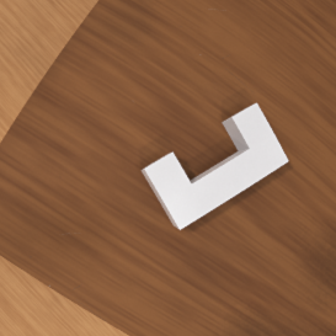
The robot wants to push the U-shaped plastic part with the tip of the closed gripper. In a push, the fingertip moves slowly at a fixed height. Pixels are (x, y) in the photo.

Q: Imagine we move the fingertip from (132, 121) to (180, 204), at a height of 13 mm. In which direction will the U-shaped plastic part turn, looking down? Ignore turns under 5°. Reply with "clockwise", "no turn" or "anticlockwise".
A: anticlockwise

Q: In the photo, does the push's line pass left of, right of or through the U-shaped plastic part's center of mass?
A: Left of it

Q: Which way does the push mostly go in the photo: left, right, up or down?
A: down
